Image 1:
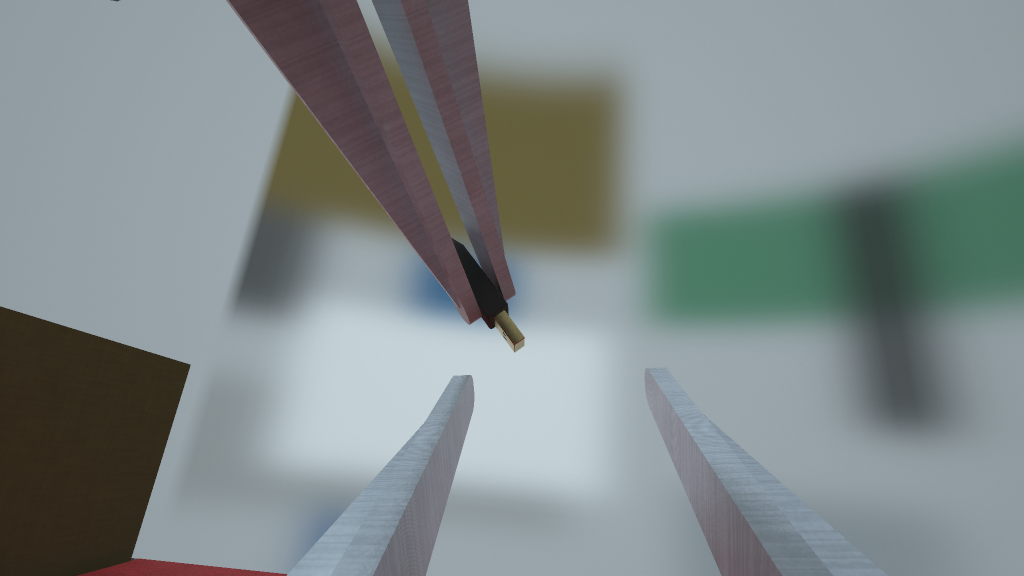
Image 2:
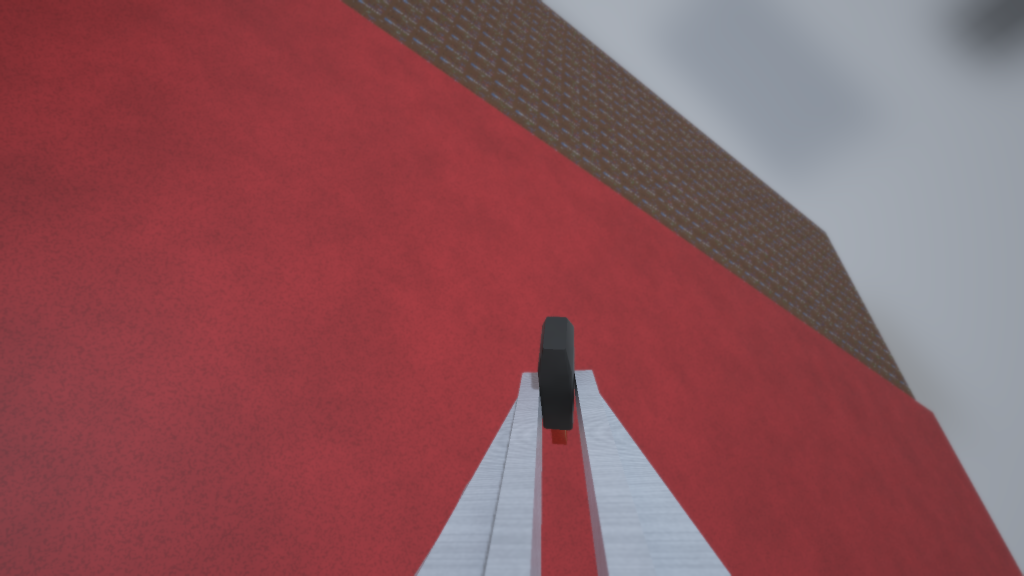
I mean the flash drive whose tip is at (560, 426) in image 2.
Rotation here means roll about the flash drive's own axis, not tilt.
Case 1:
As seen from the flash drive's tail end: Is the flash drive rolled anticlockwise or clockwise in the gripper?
Clockwise
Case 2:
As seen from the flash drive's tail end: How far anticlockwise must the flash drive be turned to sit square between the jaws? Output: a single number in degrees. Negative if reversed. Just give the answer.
+6
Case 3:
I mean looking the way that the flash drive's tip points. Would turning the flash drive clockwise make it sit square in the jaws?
No
